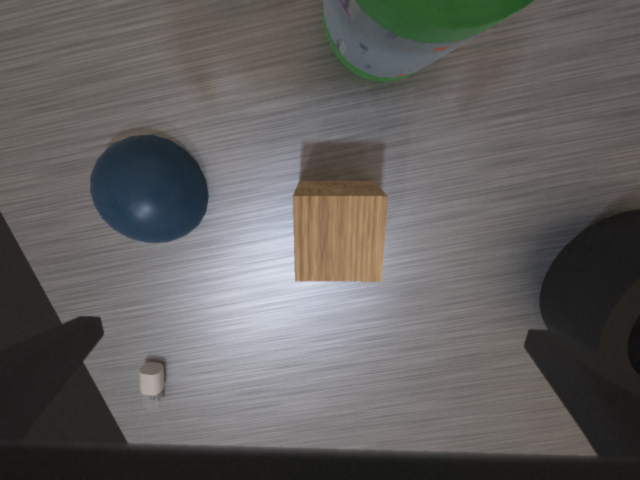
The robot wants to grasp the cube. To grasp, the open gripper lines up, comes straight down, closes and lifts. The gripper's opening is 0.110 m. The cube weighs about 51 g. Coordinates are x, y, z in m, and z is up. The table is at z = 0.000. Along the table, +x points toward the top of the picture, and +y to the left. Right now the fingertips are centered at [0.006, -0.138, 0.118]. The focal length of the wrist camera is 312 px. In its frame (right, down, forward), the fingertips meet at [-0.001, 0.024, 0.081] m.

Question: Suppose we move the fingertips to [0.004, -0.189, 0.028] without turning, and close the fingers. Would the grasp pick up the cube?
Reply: No.

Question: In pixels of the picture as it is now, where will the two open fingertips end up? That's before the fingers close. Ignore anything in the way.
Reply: [311, 227] and [517, 233]

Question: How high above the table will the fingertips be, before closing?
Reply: 0.028 m

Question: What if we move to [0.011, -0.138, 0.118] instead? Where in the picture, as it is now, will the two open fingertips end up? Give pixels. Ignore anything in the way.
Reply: [97, 308] and [530, 321]
